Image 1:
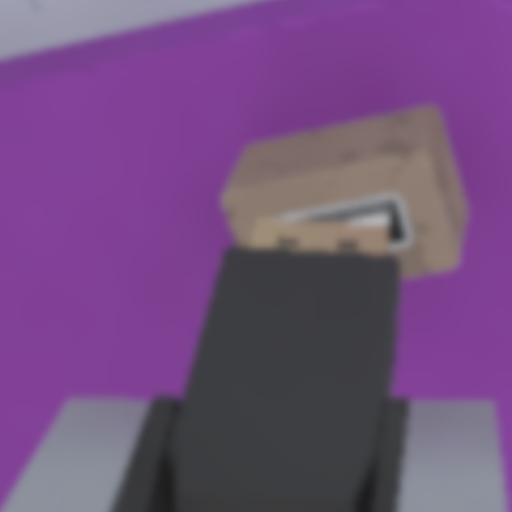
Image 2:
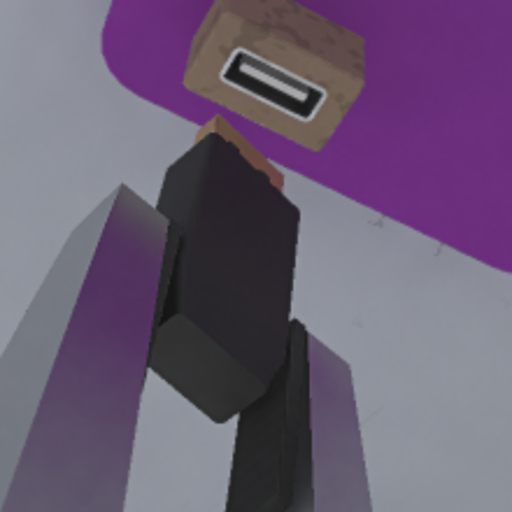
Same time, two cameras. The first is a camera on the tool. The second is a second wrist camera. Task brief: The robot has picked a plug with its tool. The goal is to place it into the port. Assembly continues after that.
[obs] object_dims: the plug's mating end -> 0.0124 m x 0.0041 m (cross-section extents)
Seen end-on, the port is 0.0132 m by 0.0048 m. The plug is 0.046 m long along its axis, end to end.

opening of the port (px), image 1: (339, 232)
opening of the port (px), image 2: (273, 85)
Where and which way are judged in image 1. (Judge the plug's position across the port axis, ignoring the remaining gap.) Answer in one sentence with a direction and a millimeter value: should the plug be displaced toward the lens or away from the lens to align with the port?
It should be displaced 5 mm away from the lens.
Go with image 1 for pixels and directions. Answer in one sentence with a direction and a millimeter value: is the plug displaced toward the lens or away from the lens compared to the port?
It is displaced 5 mm toward the lens.
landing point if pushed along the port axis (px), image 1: (339, 187)
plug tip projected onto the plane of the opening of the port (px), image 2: (248, 106)
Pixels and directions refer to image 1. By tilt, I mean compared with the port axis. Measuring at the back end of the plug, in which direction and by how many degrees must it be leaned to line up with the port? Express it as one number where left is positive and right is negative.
+4°
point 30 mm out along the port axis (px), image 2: (259, 210)
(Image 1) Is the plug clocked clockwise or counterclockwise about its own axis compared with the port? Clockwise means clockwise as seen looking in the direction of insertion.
clockwise
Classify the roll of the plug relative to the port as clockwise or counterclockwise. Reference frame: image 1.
clockwise
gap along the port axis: 12 mm
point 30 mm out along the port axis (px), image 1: (290, 378)
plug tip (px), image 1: (321, 239)
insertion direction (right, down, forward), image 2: [0.01, -0.54, 0.84]
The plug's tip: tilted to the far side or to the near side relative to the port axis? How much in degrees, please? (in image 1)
near side, 1°
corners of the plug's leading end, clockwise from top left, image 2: (196, 131), (218, 112), (285, 175), (263, 193)
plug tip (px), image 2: (241, 153)
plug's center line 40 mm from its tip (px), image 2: (207, 332)
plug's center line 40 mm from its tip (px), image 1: (274, 486)
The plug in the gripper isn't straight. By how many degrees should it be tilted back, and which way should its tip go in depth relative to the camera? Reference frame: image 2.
4°, tip toward the camera
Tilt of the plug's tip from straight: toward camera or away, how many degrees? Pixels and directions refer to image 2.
Away, 4°
